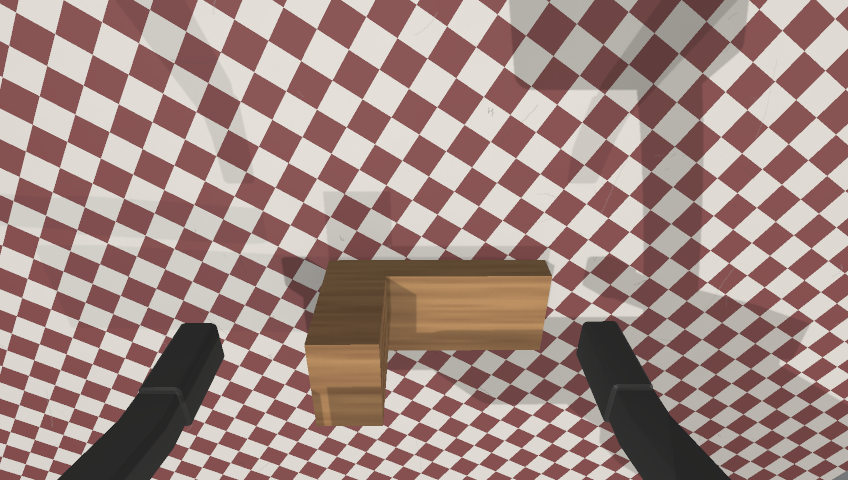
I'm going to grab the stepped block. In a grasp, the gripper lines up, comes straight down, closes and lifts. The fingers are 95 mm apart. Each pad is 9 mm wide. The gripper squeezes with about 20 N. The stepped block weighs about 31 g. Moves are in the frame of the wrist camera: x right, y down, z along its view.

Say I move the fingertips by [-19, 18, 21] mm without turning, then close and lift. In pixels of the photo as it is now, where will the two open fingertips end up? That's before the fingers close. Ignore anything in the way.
[188, 386] and [497, 384]

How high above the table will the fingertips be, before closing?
40 mm

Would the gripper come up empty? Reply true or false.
false

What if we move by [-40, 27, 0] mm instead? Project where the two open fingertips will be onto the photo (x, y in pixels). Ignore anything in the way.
[71, 440] and [430, 437]
